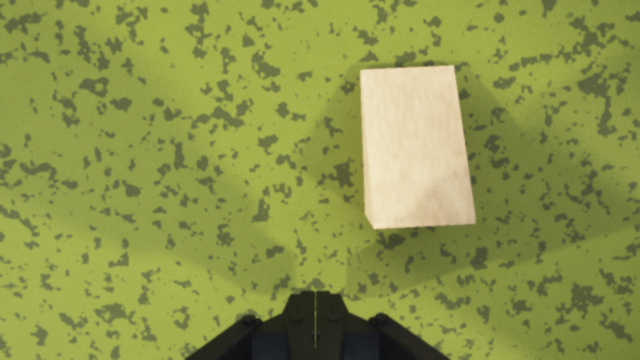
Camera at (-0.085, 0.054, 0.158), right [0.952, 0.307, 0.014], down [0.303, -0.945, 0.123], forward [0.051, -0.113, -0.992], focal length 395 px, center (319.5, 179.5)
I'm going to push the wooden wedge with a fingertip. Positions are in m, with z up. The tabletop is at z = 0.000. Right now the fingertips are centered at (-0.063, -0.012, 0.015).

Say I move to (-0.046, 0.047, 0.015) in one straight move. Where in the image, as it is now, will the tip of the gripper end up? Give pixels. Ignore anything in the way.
(407, 182)

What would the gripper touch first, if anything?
The wooden wedge
